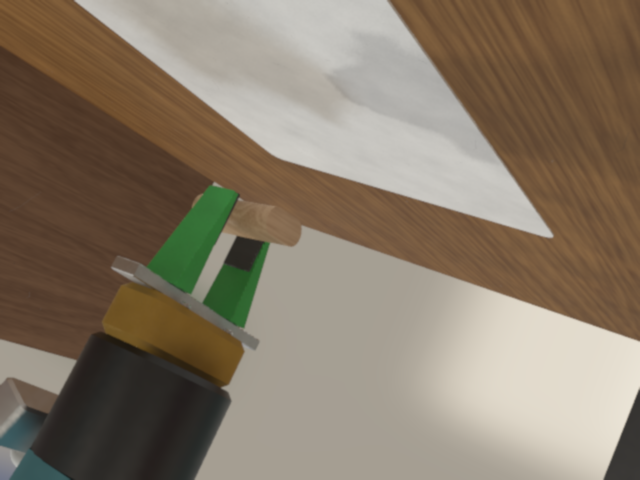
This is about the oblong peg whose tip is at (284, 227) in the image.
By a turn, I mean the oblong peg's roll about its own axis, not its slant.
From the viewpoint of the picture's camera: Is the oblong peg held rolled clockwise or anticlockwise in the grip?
Anticlockwise
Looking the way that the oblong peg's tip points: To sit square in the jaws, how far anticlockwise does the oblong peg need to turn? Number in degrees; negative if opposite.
6
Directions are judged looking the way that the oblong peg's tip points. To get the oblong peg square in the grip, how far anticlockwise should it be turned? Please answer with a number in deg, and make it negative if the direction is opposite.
6
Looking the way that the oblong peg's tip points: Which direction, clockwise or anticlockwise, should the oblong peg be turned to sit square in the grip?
Anticlockwise
